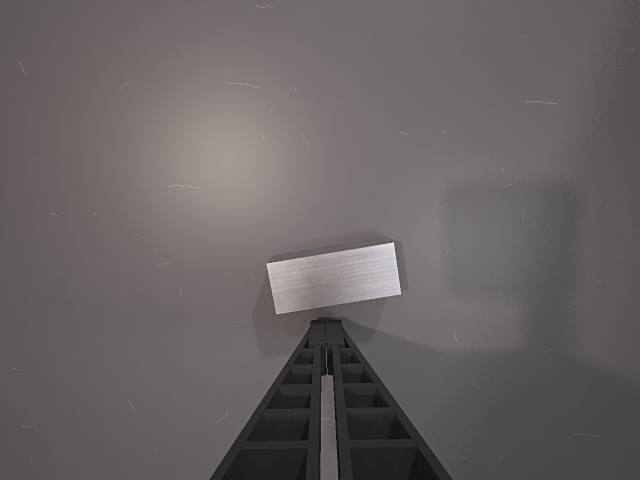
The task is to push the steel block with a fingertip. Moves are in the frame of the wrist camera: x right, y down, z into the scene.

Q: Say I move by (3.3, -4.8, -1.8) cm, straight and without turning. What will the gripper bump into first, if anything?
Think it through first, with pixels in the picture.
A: Path of the gripper's tip: (326, 334) to (405, 230)
Height above the table: 0.8 cm to 1.9 cm
After 1.3 cm, a finger hits the steel block at (328, 305).
Answer: The steel block

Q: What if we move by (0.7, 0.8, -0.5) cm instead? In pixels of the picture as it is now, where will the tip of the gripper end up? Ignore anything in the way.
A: (342, 354)
